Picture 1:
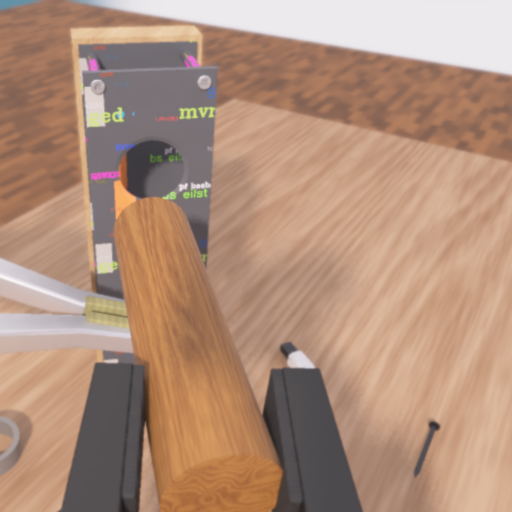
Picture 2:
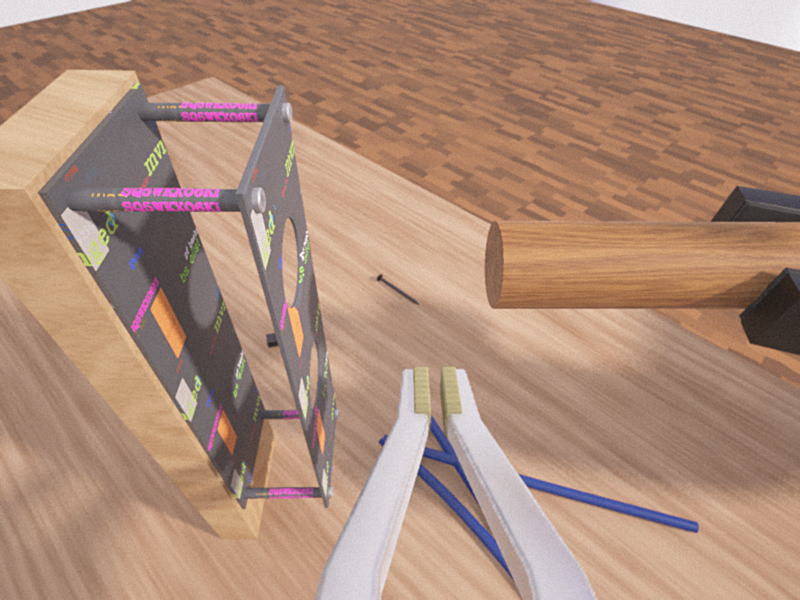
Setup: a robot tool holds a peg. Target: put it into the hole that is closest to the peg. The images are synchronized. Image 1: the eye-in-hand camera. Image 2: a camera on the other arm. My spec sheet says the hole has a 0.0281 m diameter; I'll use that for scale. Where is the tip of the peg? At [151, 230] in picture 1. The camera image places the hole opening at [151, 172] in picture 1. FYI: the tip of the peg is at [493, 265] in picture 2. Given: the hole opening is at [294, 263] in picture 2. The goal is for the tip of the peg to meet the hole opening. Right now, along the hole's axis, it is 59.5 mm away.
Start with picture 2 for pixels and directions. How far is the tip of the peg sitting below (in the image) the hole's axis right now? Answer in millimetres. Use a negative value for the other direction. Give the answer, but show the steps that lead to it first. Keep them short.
Tip at [493, 265], hole at [294, 263]
Gap along the axis ≈ 59.5 mm
Pushed straight in, it lands at [286, 264]
Its miss has a component of 1.6 px toward the bottom of the picture
Scale that way ≈ 3.37 px/mm
Offset = 1.6 / 3.37 = 0.5 mm
Final answer: +0.5

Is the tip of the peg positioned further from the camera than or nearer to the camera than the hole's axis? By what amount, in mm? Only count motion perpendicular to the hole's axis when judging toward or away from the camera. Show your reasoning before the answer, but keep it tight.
Picture 2: tip at [493, 265], hole at [294, 263]
Picture 1: tip at [151, 230], hole at [151, 172]
Let g be the gap along the axis, d the offset away from picture 2's camera, and s the offset downward in picture 2
s ≈ 0.5 mm
In picture 2 it looks 56.1 mm out along the axis: 0.98 g + 0.2 d = 56.1
In picture 1 it looks 18.4 mm out along the axis: 0.45 g + 0.76 d + 0.47 s = 18.4
Solving: g = 59.6 mm, d = -11.4 mm
Final answer: nearer, 11.4 mm
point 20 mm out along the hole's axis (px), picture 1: [159, 193]
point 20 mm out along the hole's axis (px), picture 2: [358, 263]
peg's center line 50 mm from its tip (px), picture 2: [663, 265]
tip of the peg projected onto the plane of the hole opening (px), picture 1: [131, 157]

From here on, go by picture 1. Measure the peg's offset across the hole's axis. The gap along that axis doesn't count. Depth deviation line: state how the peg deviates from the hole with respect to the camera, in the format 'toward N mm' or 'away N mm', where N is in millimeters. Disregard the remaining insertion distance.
toward 9.3 mm

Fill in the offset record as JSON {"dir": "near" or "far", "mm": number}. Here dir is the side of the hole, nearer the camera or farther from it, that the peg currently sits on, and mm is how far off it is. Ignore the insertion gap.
{"dir": "near", "mm": 9.3}
